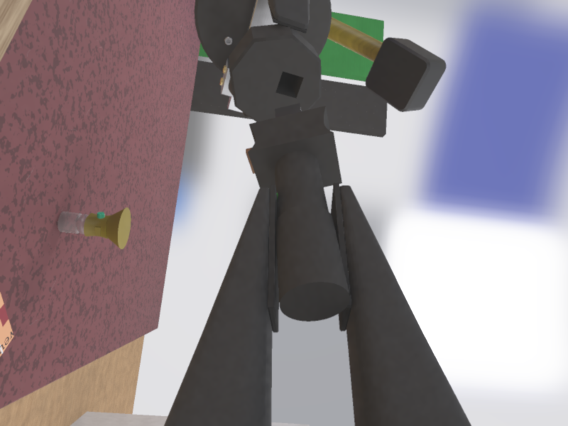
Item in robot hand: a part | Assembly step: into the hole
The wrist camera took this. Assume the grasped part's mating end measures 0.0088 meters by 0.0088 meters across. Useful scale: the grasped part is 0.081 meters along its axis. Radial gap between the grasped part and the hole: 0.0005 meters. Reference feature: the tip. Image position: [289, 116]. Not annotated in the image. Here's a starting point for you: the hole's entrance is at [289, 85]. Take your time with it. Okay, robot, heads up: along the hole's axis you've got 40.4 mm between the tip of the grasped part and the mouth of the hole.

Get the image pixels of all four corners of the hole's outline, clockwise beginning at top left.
[282, 71], [303, 77], [296, 98], [275, 92]
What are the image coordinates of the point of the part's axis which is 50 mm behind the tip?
[301, 204]
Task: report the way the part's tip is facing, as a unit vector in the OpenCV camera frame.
[-0.05, -0.64, 0.77]
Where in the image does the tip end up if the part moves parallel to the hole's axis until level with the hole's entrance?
[278, 75]
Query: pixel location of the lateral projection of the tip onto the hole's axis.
[303, 127]
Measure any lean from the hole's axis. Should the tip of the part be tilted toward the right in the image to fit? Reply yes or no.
no
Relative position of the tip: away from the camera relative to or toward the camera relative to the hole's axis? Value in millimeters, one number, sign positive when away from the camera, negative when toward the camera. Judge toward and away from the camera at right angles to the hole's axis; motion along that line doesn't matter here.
-5.6
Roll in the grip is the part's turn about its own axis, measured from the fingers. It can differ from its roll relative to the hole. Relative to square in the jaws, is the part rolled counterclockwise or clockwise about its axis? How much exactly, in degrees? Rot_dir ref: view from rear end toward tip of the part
Counterclockwise, 10.5°
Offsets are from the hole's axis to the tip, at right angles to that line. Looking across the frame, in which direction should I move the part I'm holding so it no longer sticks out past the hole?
To the right.
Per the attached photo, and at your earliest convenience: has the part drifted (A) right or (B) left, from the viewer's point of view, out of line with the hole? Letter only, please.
B
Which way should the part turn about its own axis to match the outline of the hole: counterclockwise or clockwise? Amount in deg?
Clockwise, 31.8°
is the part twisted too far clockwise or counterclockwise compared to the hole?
counterclockwise
